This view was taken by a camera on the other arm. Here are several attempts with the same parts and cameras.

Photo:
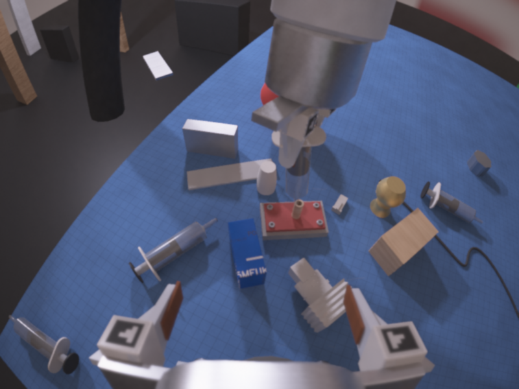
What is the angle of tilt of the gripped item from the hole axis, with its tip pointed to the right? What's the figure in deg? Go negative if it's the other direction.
7
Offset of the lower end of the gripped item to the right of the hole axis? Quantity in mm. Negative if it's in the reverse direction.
-2.8
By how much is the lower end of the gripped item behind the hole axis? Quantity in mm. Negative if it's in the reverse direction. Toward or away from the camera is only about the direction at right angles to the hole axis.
-3.2
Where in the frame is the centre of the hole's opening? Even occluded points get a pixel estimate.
(299, 203)

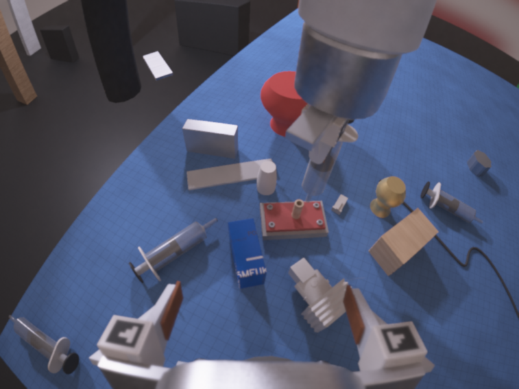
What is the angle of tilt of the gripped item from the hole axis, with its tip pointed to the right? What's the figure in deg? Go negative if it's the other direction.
-2
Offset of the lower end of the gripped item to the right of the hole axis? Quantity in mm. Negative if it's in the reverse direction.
6.5
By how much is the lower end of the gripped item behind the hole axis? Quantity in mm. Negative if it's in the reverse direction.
-1.6
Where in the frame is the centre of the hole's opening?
(299, 203)

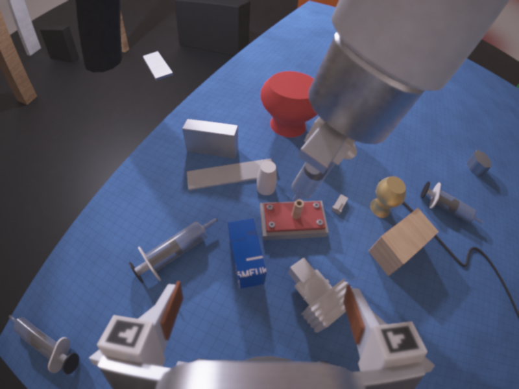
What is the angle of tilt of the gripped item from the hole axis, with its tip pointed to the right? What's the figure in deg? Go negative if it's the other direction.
-11
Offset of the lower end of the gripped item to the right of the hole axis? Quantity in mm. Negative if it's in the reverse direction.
-4.5
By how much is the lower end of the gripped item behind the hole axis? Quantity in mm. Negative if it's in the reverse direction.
-2.5
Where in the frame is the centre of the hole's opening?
(299, 203)

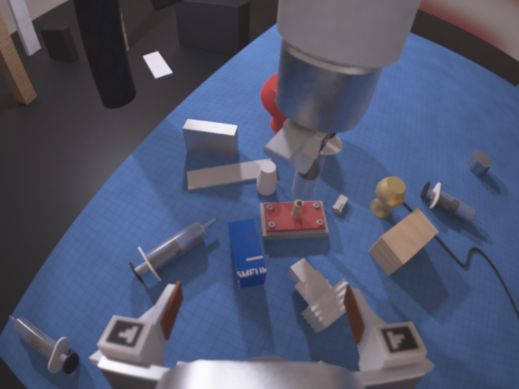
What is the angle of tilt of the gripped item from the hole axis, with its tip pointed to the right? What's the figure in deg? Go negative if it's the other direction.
0
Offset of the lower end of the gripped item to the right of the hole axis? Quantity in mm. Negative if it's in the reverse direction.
0.0
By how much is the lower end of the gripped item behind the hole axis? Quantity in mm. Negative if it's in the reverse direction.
0.0
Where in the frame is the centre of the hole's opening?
(299, 203)

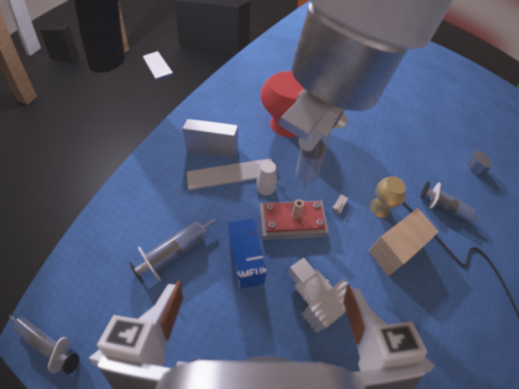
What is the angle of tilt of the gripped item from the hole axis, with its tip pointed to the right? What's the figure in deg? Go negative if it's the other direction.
1
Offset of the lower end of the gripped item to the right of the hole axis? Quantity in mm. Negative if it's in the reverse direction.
0.1
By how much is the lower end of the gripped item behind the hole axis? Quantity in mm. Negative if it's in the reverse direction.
4.2
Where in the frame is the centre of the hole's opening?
(299, 203)

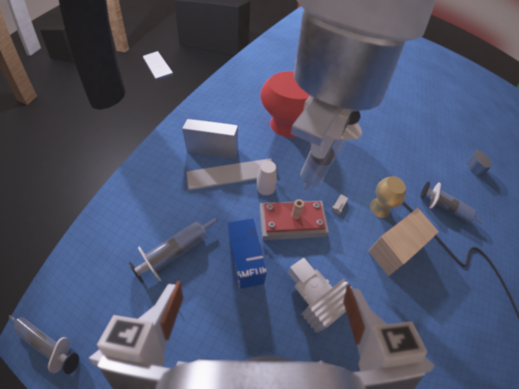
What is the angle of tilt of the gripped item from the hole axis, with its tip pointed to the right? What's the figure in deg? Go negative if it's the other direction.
-6
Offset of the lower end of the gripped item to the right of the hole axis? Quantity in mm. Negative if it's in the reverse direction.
1.5
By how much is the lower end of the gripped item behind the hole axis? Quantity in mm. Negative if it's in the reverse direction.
5.4
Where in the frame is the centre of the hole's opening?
(299, 203)

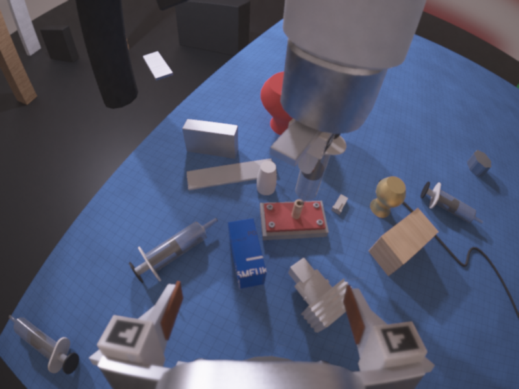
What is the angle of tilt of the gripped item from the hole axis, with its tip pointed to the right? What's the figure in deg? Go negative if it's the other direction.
0
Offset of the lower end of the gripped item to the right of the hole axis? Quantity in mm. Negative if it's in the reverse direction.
2.8
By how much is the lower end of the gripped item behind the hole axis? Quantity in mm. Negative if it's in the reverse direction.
1.2
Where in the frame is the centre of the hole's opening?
(299, 203)

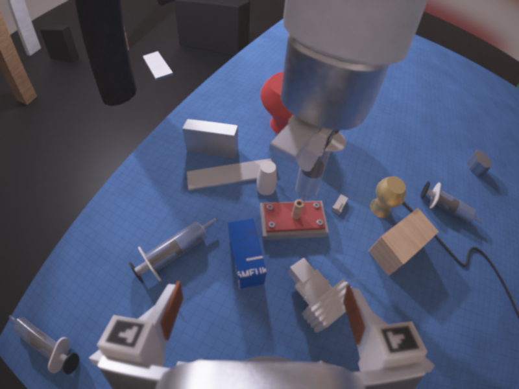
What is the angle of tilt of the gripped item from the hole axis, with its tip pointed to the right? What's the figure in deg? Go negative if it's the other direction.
1
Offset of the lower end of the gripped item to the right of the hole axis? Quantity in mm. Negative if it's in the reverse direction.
2.9
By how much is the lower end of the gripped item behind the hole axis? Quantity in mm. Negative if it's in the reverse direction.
0.0
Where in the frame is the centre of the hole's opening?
(299, 203)
